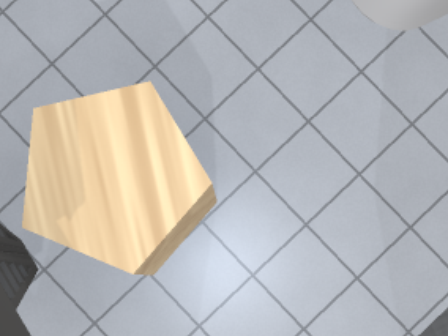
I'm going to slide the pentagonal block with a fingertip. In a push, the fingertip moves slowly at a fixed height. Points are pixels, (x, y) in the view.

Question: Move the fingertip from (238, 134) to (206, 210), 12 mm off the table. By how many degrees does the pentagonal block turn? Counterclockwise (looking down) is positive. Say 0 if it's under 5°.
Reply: -16
